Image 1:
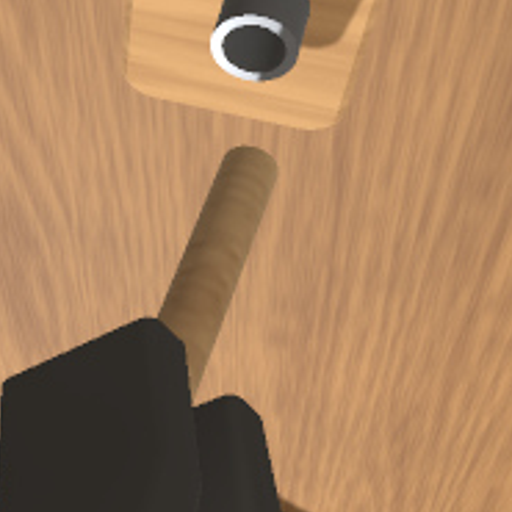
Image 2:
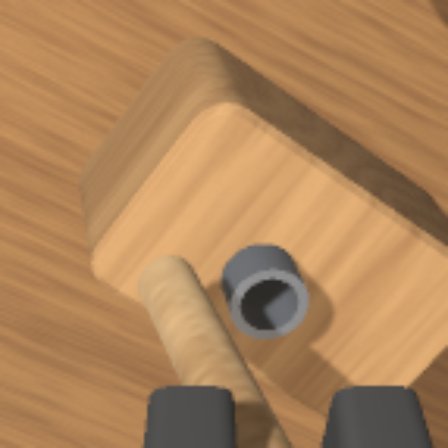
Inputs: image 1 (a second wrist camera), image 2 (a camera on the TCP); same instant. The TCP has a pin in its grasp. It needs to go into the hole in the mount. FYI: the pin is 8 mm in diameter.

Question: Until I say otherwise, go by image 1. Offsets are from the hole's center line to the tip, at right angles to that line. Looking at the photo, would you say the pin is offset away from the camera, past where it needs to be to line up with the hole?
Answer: Yes

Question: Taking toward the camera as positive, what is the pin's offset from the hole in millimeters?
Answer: -16.7 mm

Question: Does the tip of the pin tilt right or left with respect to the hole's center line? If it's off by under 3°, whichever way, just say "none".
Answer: Right

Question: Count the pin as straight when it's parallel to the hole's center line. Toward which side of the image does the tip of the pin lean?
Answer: Right

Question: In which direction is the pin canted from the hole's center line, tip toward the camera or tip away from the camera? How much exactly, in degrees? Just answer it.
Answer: Away, 5°

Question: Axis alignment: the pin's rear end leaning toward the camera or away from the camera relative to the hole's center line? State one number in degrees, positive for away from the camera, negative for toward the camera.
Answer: -5
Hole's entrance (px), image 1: x=253, y=49
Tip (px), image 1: x=250, y=167
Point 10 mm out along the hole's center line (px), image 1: x=237, y=105
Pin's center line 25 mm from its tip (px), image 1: x=198, y=298
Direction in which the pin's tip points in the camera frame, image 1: [0.38, -0.77, 0.52]
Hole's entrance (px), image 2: x=269, y=305
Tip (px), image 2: x=166, y=281
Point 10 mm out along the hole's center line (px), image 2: x=282, y=340
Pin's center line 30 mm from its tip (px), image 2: x=227, y=399
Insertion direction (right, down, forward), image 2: [-0.08, -0.55, 0.83]
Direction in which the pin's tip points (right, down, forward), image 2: [-0.20, -0.54, 0.82]
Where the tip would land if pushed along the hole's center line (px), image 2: x=162, y=264
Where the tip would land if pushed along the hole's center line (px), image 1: x=257, y=139
